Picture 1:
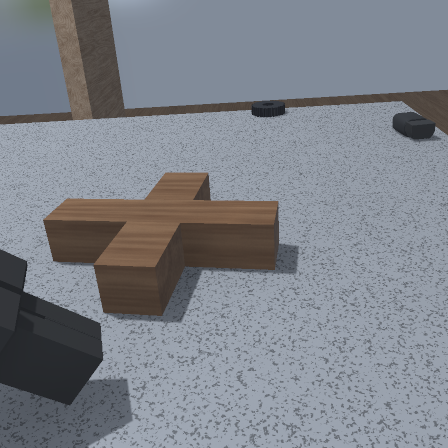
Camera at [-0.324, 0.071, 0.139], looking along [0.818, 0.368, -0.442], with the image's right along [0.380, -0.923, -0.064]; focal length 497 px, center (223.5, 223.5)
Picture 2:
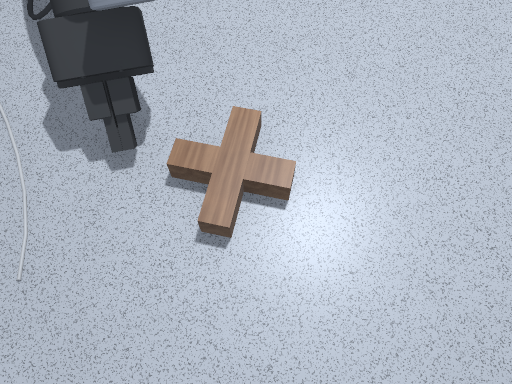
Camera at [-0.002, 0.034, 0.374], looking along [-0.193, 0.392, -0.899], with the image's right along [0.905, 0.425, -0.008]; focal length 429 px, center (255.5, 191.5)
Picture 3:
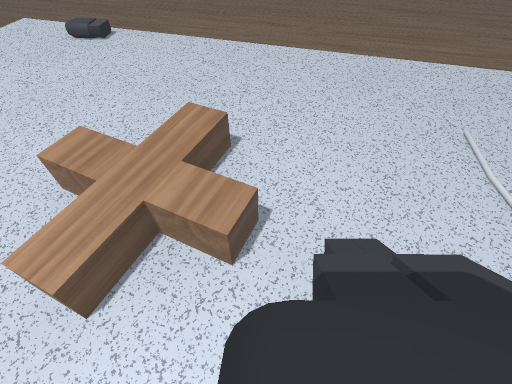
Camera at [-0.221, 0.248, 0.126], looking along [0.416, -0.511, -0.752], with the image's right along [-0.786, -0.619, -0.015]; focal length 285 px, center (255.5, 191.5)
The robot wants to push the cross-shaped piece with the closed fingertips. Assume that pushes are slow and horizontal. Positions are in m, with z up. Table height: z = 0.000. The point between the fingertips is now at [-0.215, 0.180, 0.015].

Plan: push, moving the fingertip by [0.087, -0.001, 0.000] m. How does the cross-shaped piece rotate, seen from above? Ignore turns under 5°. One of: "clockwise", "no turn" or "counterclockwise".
counterclockwise
